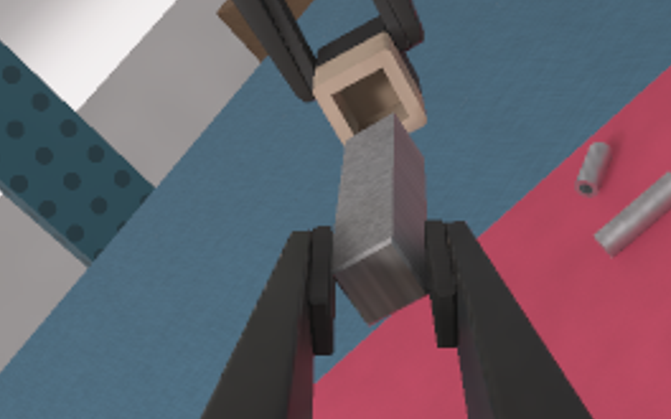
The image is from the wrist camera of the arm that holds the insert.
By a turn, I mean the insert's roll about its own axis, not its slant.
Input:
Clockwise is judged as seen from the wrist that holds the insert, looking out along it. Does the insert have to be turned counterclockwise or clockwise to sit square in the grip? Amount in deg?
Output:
29° clockwise
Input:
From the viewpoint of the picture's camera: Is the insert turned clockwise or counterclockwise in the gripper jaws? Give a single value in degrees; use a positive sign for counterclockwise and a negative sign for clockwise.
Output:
29
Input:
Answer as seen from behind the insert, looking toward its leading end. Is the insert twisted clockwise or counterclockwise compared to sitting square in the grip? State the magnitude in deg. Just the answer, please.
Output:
29° counterclockwise
